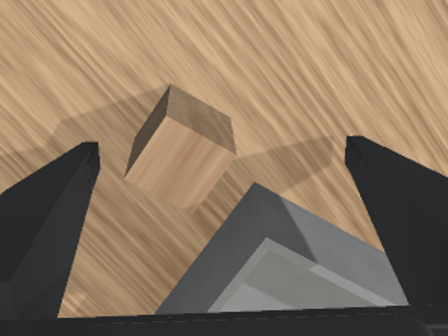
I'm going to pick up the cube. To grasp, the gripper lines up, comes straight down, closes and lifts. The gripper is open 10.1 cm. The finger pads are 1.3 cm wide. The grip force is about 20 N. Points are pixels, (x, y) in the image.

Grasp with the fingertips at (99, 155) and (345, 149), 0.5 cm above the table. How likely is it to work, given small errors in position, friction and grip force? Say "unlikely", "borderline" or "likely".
likely
